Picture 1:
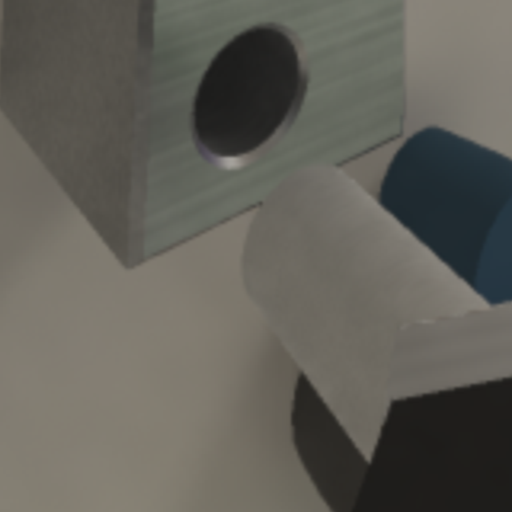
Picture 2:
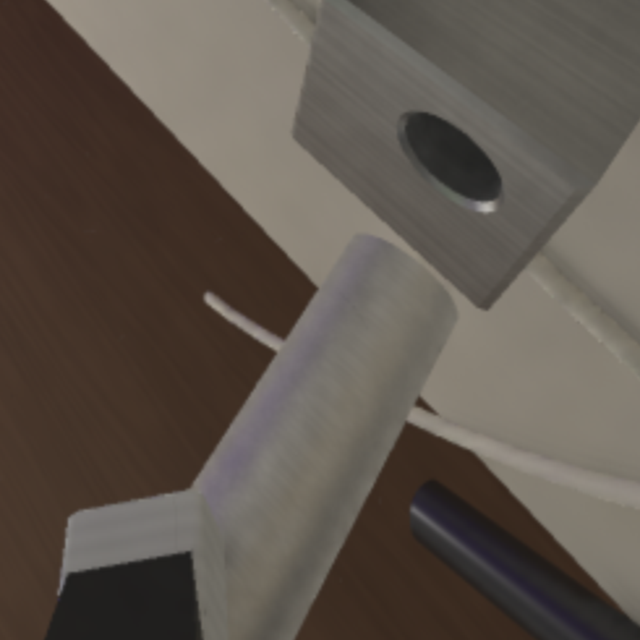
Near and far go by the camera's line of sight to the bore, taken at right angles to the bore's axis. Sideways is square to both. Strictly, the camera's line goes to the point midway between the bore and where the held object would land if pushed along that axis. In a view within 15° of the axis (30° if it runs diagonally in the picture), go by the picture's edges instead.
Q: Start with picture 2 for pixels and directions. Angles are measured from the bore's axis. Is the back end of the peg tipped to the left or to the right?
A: right
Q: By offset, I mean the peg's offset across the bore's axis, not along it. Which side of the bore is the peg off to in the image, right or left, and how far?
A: Right, 4 mm
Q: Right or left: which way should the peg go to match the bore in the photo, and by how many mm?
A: Left, 4 mm
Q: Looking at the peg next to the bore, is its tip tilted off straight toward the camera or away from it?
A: Its tip is tilted off toward the camera.
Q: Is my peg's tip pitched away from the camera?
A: No.
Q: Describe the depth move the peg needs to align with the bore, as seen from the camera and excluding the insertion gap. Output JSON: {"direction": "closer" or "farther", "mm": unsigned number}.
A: {"direction": "farther", "mm": 6}
